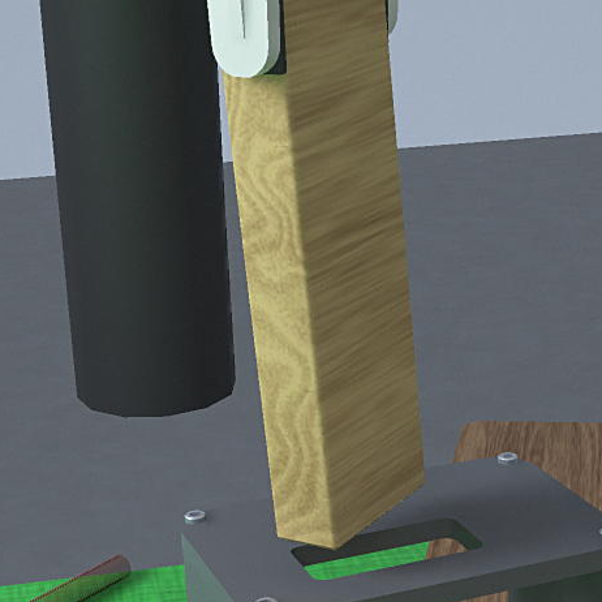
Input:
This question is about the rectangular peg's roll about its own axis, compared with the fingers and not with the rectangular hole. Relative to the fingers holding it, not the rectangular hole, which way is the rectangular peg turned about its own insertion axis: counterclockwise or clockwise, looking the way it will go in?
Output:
Clockwise
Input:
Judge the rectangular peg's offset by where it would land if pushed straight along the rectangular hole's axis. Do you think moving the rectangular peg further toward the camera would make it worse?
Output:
No
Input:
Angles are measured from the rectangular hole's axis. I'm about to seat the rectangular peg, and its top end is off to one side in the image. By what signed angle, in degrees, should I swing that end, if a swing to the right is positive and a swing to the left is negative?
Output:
3°
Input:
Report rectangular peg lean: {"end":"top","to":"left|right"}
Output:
{"end":"top","to":"left"}
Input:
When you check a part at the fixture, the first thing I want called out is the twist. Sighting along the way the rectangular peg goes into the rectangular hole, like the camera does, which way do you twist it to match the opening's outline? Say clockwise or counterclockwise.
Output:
clockwise
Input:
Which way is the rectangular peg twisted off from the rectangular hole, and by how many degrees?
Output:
Counterclockwise, 35°
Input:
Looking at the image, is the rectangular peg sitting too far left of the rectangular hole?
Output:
Yes
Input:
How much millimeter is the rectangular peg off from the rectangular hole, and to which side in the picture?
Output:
7.7 mm to the left
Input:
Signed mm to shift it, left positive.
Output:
-7.7 mm
